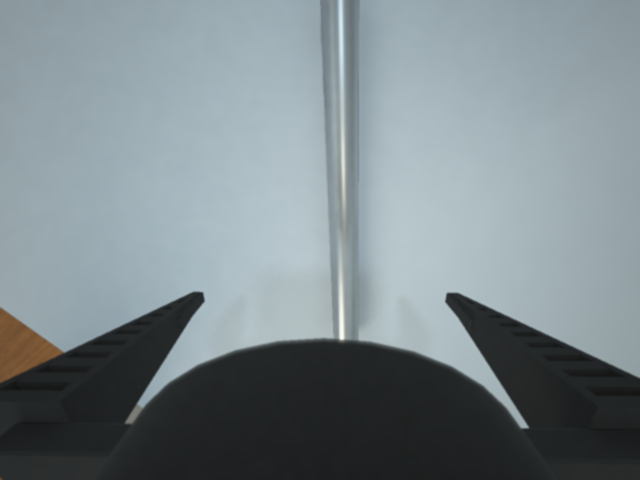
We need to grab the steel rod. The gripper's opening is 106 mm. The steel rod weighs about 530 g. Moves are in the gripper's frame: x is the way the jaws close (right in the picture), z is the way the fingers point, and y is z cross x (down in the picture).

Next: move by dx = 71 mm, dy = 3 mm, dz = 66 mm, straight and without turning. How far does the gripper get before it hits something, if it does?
About 84 mm
